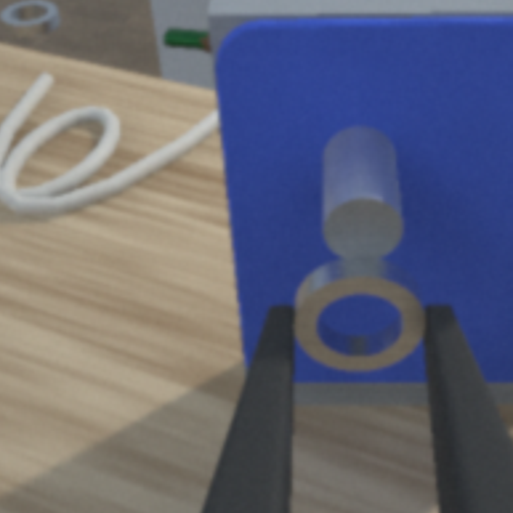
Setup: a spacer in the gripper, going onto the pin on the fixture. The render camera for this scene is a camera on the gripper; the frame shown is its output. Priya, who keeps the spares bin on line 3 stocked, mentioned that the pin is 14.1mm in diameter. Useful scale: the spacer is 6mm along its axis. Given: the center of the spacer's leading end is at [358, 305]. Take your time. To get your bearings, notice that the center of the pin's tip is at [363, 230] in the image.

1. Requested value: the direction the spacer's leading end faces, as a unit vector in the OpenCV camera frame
[0.01, -0.73, 0.68]
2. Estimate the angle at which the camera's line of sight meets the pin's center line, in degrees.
38°
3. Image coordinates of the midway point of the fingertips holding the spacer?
[359, 318]
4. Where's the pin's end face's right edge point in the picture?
[402, 228]
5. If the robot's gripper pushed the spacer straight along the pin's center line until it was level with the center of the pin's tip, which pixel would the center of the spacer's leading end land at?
[358, 304]
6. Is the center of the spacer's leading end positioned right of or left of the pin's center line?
left
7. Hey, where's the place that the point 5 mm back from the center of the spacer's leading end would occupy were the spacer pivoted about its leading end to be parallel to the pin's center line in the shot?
[359, 323]
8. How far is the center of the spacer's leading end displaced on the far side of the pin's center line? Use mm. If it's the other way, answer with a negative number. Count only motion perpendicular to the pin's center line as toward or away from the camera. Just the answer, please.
+17.7
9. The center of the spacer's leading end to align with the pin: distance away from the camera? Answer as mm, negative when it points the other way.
-17.7
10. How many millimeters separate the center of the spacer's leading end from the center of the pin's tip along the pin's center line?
0.2 mm
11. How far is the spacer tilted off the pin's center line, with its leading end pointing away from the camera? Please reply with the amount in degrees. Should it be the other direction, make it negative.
0
